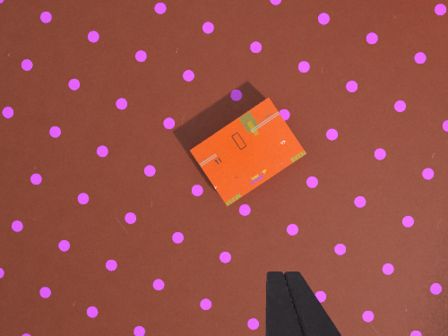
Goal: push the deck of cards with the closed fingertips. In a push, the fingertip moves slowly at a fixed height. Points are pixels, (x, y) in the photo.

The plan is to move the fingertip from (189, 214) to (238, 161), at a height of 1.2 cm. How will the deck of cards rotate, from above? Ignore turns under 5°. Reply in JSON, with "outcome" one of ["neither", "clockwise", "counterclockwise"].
{"outcome": "neither"}
